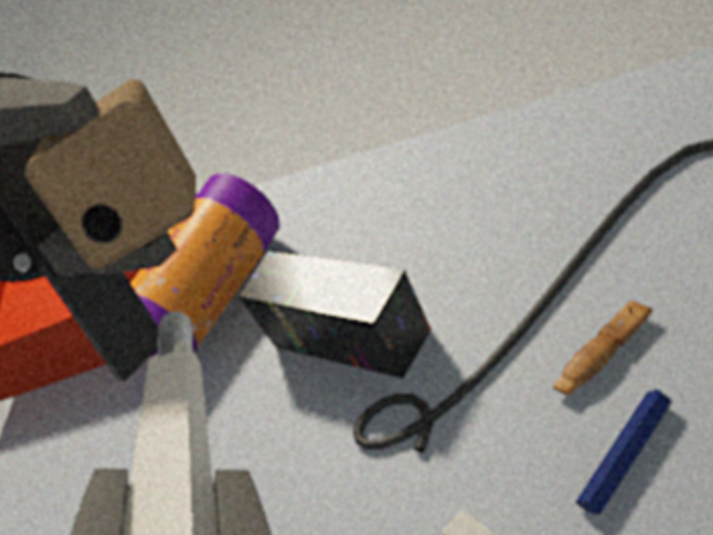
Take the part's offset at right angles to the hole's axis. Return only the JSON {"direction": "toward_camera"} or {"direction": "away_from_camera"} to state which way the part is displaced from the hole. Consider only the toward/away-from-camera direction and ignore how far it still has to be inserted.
{"direction": "away_from_camera"}
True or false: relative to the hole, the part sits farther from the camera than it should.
True
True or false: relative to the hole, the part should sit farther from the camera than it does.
False
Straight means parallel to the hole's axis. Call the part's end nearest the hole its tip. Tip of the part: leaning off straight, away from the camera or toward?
Away
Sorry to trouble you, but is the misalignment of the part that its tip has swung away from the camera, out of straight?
Yes
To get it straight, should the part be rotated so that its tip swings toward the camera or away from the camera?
Toward the camera
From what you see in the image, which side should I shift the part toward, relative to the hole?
The left
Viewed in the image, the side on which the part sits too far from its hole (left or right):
Right
